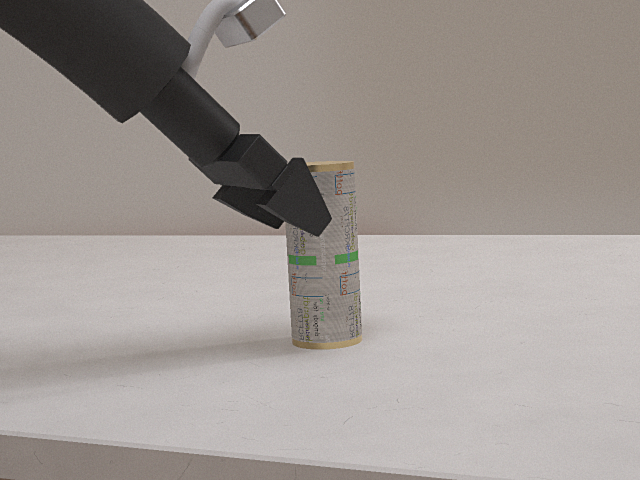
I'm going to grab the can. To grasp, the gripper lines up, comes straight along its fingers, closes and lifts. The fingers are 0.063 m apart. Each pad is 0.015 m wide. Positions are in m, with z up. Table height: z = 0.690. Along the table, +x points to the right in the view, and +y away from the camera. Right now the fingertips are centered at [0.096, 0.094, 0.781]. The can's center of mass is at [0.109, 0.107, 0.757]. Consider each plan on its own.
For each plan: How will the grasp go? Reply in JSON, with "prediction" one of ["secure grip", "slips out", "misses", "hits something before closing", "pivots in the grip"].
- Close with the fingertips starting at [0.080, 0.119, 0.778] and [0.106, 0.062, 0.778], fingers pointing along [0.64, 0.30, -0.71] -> {"prediction": "slips out"}
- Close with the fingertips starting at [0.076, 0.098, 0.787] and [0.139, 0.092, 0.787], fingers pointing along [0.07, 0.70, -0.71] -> {"prediction": "secure grip"}
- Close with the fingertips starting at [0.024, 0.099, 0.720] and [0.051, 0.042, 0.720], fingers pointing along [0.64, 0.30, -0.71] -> {"prediction": "misses"}
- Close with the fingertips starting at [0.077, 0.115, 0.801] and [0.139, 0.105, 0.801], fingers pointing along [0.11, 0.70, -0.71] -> {"prediction": "secure grip"}
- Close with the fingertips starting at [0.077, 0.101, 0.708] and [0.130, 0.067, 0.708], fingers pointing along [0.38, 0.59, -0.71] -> {"prediction": "slips out"}
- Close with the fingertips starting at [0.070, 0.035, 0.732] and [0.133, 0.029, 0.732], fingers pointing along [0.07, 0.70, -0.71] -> {"prediction": "misses"}
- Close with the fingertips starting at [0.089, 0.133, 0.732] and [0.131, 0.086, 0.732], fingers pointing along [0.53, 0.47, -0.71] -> {"prediction": "secure grip"}
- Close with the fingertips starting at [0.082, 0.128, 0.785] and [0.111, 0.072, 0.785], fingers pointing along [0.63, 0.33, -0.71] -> {"prediction": "secure grip"}
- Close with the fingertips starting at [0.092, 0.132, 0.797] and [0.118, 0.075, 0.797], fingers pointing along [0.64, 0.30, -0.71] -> {"prediction": "secure grip"}
